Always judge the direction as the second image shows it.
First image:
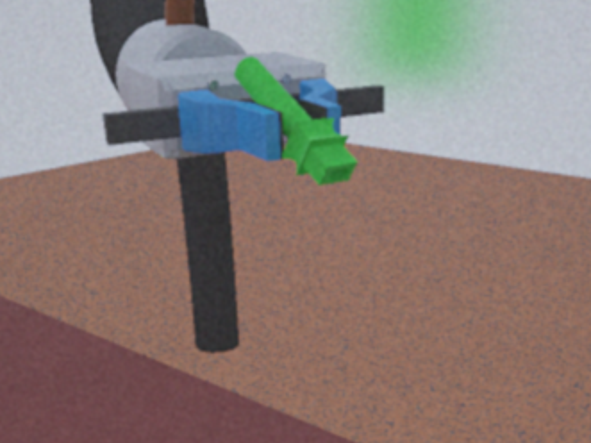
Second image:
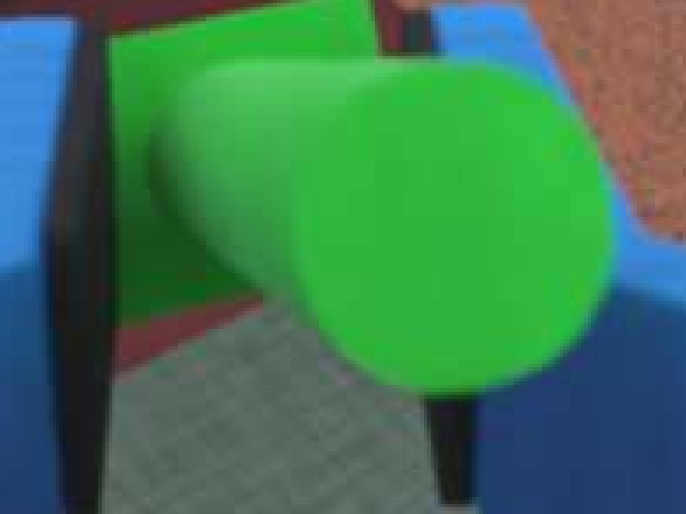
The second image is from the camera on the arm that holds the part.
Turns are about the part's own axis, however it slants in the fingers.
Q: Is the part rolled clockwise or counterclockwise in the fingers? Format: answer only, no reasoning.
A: counterclockwise
